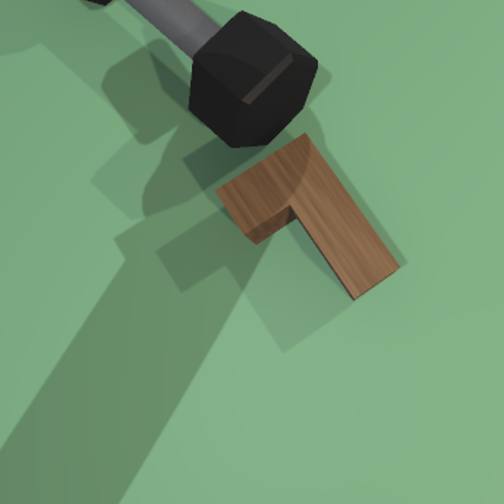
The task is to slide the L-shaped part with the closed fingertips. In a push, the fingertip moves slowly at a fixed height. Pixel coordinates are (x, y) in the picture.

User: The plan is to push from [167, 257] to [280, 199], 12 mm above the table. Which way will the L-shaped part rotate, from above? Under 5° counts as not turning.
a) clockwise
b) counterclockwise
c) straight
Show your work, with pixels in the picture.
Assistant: In the picture, it goes mostly right.
The center of mass is at [312, 216].
The push's line passes above the center of mass.
Pushing right, above the center of mass, turns it clockwise.
Answer: a
